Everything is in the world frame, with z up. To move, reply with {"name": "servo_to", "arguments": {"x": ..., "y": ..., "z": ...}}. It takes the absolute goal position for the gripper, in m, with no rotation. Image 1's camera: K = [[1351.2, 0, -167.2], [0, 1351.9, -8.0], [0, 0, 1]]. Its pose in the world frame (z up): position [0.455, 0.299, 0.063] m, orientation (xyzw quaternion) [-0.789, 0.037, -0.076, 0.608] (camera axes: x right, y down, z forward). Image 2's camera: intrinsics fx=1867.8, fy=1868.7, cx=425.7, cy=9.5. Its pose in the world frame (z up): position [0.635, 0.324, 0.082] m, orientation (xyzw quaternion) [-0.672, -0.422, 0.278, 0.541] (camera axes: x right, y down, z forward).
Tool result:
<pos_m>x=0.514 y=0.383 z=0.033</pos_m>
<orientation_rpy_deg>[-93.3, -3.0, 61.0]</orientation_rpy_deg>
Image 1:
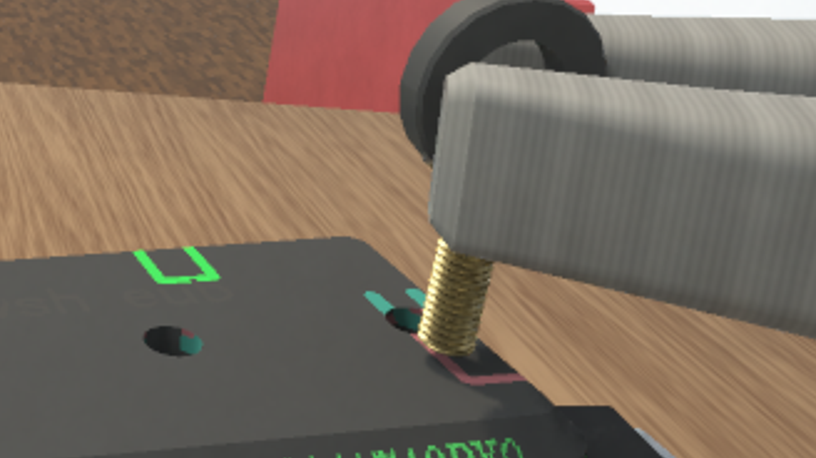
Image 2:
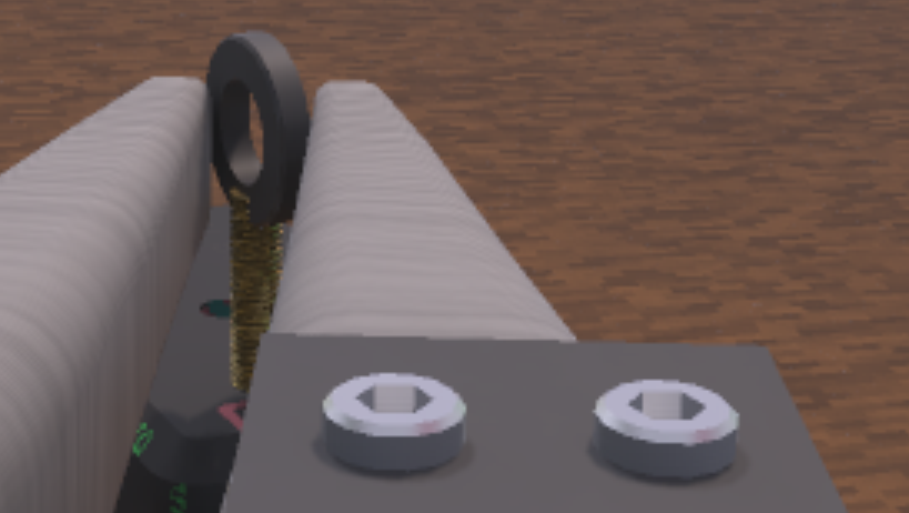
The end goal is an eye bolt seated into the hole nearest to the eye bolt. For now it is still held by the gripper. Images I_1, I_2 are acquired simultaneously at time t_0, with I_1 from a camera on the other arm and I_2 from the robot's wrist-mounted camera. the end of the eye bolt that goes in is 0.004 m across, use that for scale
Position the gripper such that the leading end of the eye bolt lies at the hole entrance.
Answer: {"name": "servo_to", "arguments": {"x": 0.515, "y": 0.389, "z": 0.032}}
